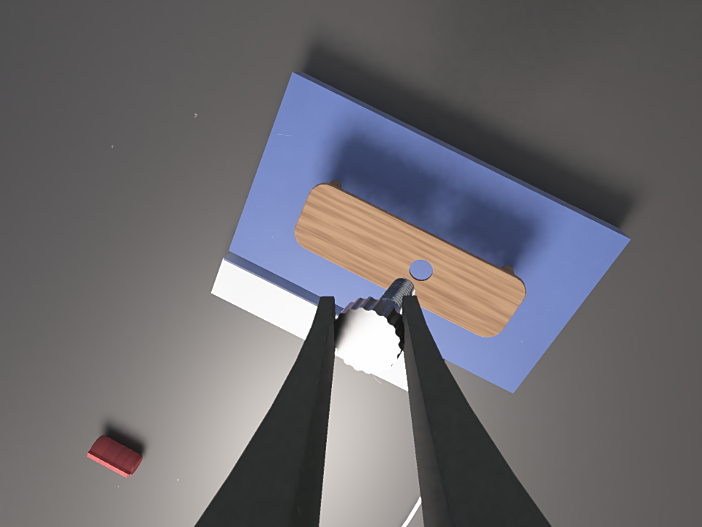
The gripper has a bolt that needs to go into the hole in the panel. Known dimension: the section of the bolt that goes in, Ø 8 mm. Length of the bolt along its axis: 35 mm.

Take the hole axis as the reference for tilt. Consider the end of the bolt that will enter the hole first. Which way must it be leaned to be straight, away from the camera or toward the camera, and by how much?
Away from the camera, 2°

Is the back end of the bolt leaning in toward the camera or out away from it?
away

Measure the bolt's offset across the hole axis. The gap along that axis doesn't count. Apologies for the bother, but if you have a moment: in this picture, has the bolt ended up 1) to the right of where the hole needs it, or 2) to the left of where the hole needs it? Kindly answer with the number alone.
2

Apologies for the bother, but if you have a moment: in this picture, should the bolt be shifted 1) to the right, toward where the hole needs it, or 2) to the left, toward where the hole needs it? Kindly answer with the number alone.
1

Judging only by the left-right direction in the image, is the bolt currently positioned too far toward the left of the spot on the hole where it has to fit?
Yes

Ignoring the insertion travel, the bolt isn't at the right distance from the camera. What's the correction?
Move it farther from the camera.

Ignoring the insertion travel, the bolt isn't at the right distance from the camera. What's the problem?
It's too close to the camera.

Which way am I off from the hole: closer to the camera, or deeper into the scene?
Closer to the camera.

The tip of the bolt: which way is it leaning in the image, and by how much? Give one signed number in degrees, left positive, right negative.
-11°

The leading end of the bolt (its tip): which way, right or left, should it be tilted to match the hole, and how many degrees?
Left, 11°
